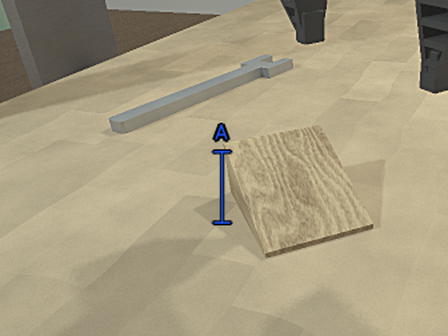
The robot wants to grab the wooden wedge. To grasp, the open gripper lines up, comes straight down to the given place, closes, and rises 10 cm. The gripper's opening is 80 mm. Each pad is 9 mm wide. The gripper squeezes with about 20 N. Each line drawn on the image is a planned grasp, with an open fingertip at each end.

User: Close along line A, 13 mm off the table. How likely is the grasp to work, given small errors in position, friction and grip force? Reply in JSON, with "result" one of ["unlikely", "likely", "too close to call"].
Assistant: {"result": "unlikely"}
